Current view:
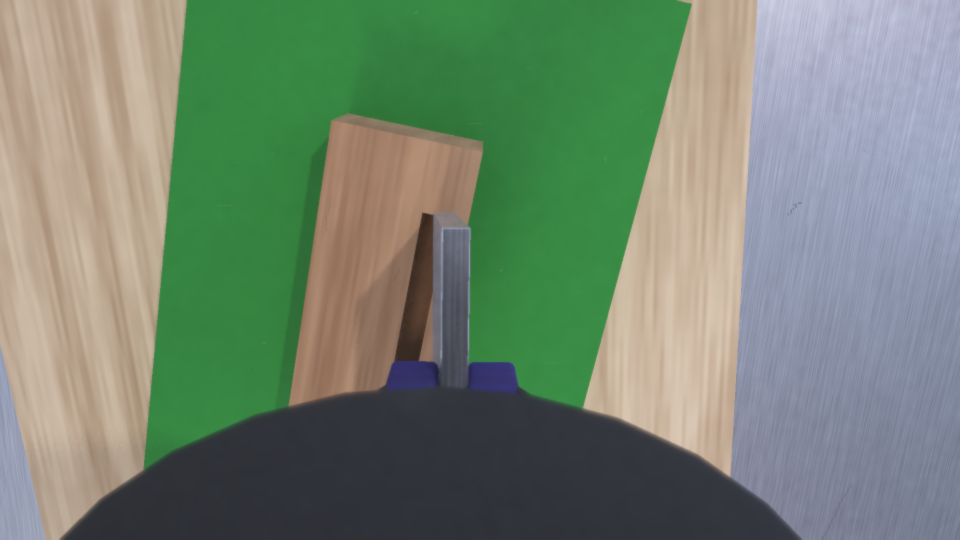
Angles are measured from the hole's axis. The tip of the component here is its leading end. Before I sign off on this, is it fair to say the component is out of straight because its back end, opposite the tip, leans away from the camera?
No
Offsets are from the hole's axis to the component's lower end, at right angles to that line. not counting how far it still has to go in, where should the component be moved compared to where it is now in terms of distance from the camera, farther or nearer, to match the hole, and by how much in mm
farther, 4 mm
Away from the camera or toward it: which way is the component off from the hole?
toward
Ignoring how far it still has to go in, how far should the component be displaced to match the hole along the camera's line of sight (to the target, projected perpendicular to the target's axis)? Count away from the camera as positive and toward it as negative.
+4 mm
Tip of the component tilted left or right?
Left
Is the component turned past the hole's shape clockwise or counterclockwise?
counterclockwise
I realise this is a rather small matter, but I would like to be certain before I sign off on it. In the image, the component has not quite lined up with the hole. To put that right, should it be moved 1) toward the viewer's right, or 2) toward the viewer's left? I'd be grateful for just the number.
2
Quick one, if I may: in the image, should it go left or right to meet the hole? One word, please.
left
